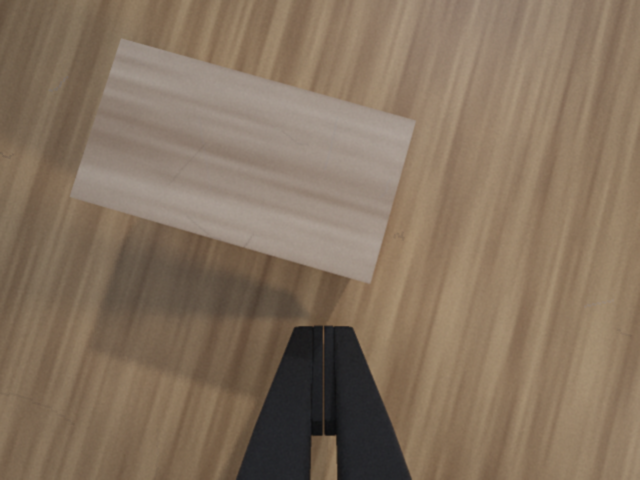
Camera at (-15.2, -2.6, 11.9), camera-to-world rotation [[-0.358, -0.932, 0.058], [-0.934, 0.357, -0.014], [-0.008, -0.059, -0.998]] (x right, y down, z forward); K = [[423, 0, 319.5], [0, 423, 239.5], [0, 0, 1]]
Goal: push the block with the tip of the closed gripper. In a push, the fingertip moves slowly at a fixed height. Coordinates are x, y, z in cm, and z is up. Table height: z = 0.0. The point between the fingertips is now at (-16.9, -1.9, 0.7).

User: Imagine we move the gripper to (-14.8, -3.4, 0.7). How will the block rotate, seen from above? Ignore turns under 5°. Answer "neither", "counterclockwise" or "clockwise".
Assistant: counterclockwise

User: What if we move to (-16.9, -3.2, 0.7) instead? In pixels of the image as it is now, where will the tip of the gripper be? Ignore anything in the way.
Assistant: (368, 314)
